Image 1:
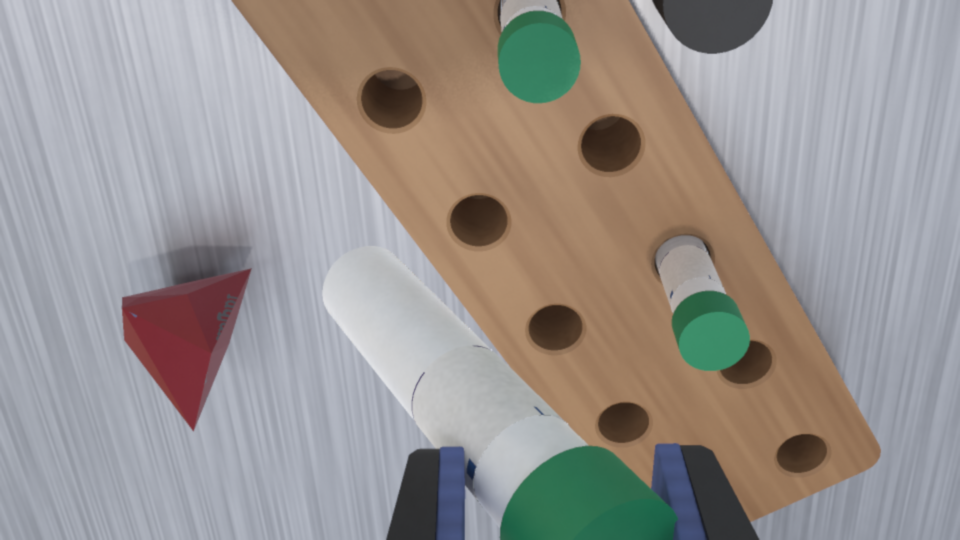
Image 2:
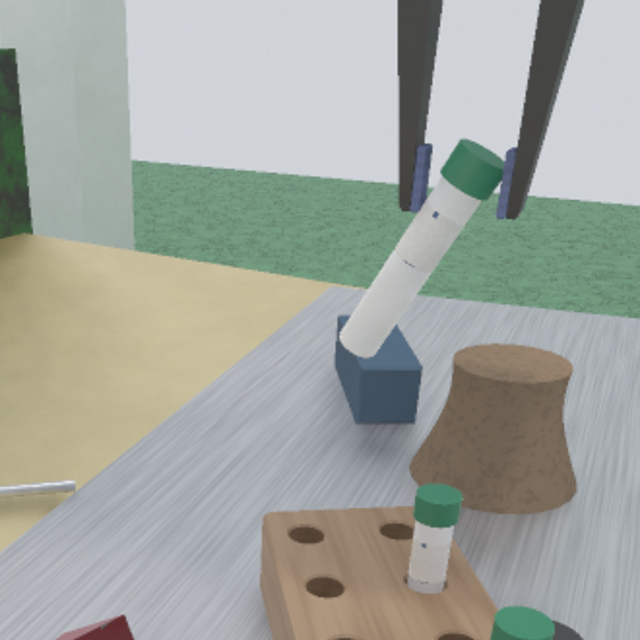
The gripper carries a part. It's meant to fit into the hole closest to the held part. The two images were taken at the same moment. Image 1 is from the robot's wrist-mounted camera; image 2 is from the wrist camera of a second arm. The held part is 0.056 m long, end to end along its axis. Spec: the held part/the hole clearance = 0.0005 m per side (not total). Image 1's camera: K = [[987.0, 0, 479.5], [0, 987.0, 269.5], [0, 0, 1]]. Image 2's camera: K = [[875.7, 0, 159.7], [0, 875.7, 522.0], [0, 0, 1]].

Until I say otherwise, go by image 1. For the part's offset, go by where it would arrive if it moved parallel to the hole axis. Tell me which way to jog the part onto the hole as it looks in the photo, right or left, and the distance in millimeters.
Left, 1 millimeter
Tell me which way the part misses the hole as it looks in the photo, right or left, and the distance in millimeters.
Right, 1 millimeter
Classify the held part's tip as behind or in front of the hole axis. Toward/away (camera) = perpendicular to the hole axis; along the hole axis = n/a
in front
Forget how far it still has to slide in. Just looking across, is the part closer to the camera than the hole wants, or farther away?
closer
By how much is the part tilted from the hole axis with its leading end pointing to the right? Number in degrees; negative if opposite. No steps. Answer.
-27
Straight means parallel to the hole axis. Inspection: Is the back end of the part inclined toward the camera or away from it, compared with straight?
The back end is inclined 8° toward the camera.
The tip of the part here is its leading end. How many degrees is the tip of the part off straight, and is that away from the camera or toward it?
8°, away from the camera
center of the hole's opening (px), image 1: (391,101)
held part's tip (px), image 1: (361,283)
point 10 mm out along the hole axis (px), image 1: (387,118)
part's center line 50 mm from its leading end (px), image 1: (573,519)
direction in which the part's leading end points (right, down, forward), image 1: [-0.47, -0.41, 0.78]
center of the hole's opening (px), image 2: (325,585)
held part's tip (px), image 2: (355,346)
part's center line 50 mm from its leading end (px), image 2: (467,179)
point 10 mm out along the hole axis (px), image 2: (327,558)
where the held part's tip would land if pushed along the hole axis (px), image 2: (334,582)
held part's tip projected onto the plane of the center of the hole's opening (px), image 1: (400,85)
